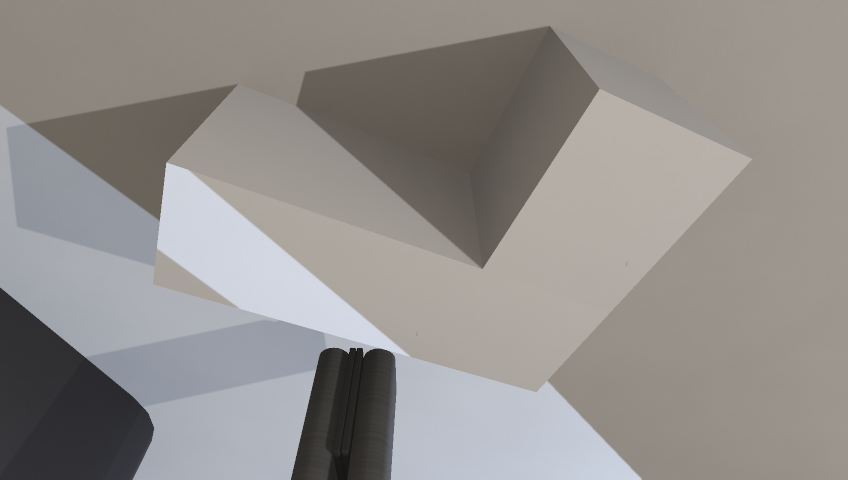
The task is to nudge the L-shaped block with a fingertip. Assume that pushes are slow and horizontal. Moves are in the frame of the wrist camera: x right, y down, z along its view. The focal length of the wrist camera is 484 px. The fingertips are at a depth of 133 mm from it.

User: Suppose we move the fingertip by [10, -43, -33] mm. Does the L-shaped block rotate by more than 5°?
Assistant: Yes.

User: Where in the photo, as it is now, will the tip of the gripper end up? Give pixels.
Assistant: [385, 207]

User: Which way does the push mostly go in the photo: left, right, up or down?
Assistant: up

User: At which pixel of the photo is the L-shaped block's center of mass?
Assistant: [444, 221]

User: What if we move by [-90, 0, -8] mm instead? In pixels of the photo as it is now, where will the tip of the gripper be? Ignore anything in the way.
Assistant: [5, 383]
